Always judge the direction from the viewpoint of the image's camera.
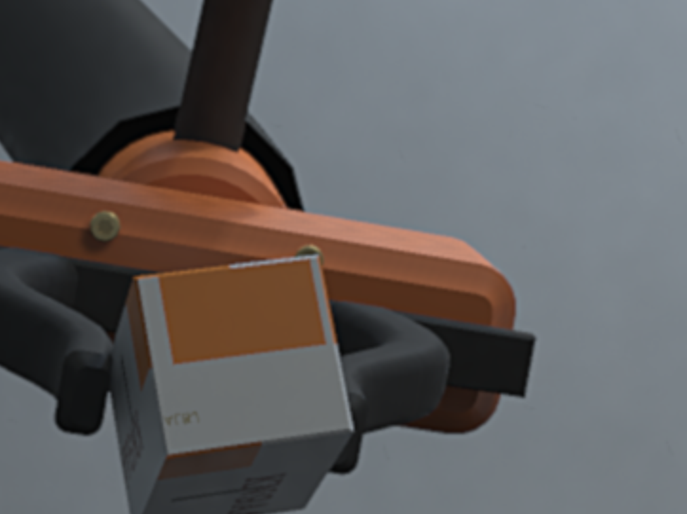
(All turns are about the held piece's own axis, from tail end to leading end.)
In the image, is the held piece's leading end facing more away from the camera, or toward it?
Toward

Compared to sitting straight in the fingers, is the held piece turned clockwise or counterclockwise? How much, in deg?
18 deg counterclockwise

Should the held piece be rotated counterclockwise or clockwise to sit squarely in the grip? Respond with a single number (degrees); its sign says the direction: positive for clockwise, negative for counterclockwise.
18
